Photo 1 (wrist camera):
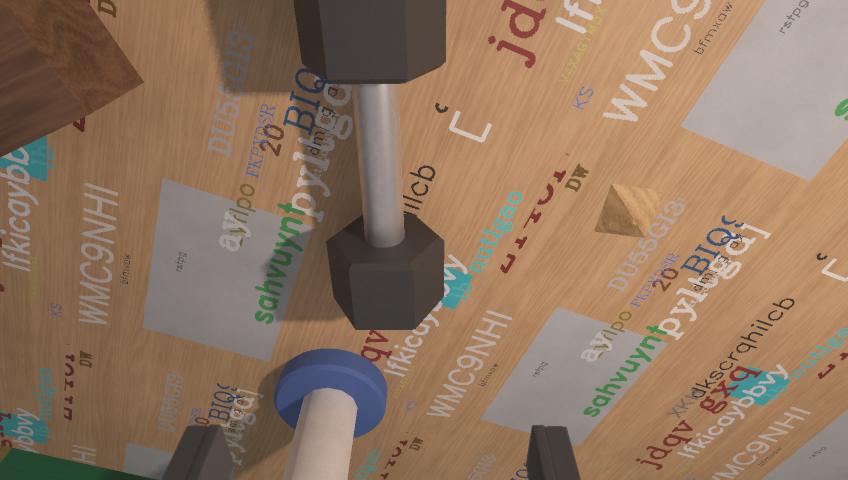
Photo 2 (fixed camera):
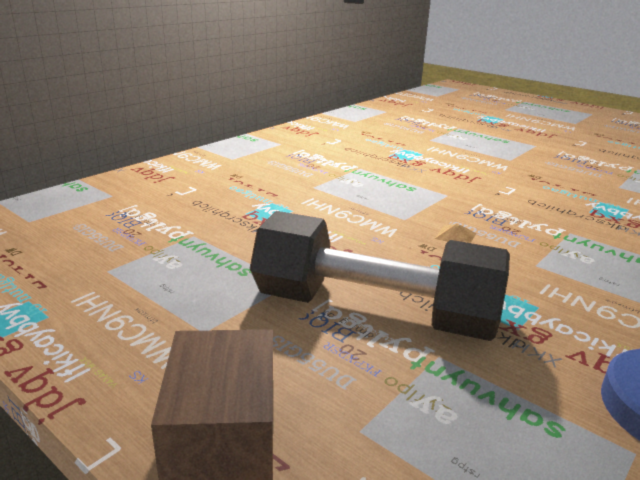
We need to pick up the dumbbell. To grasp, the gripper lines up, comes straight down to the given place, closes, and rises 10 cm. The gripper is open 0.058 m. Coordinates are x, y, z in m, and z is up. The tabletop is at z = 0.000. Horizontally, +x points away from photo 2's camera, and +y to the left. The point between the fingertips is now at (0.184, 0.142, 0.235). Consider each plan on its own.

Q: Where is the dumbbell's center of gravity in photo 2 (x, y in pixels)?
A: (377, 272)

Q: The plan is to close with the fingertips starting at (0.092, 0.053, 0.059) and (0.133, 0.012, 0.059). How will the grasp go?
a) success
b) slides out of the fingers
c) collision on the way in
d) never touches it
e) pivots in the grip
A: b

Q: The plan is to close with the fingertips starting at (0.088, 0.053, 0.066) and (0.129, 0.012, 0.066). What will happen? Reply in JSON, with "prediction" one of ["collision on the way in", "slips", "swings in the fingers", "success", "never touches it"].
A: {"prediction": "never touches it"}
